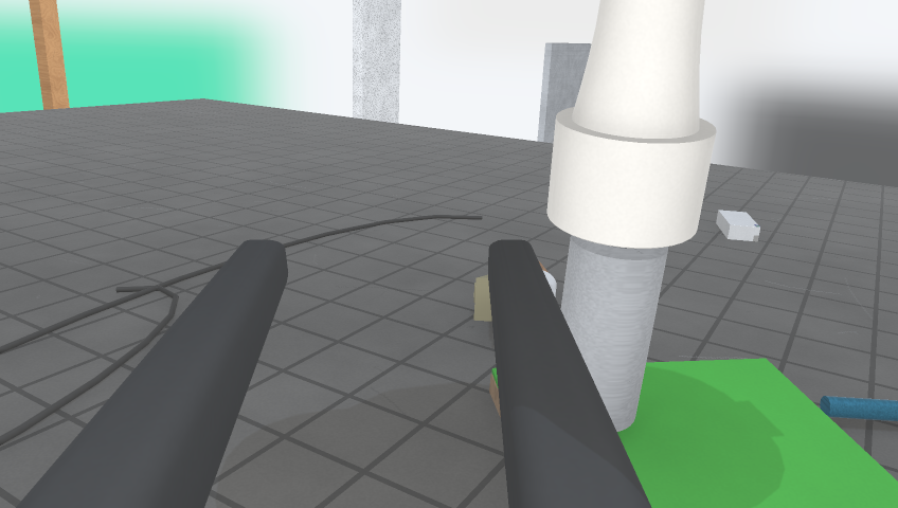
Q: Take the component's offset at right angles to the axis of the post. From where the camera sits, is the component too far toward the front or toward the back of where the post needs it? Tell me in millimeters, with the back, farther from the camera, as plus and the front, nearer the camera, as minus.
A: -8.4 mm
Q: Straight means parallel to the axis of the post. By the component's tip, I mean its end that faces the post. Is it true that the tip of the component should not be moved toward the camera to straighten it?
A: No
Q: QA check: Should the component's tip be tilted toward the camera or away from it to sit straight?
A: The tip should be tilted 3° toward the camera.
